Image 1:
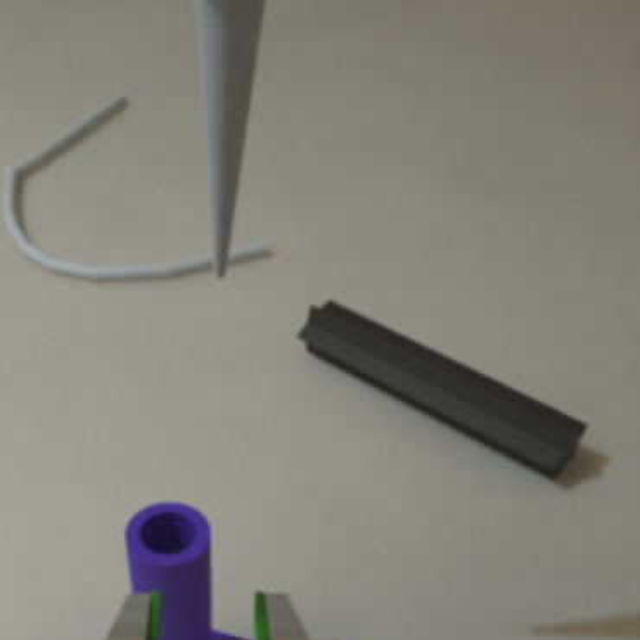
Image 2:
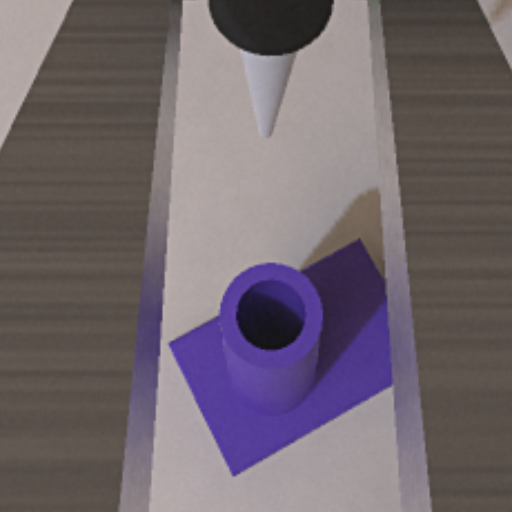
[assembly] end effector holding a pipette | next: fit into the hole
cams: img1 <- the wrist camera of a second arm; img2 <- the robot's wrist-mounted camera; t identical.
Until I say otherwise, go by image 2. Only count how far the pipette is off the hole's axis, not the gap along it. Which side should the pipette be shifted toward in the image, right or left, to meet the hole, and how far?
Right, 0.7 mm
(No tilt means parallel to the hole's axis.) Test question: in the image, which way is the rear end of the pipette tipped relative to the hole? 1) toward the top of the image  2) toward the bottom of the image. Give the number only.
1
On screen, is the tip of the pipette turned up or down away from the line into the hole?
down
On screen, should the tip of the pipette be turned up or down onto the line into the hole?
up
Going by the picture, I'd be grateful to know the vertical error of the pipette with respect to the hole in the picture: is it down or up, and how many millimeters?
Up, 15.8 mm
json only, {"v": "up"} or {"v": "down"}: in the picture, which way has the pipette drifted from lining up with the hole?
{"v": "up"}
